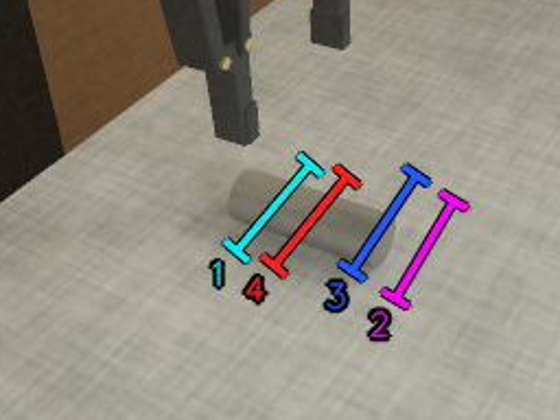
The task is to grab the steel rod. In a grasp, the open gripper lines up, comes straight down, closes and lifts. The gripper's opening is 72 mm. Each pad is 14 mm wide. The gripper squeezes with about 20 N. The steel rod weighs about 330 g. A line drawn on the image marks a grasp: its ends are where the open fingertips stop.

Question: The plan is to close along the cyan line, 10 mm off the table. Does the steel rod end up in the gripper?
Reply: Yes.
